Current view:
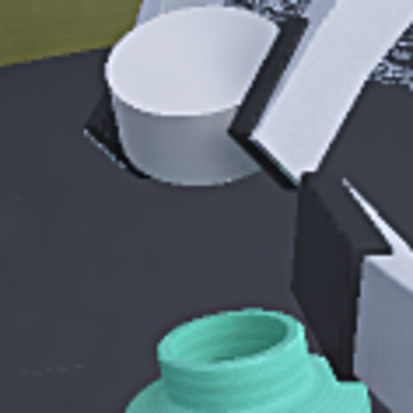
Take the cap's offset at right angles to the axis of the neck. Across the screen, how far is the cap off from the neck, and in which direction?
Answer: 4.1 mm to the right
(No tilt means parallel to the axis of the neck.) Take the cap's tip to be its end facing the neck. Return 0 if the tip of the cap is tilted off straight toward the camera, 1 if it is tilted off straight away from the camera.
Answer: 1
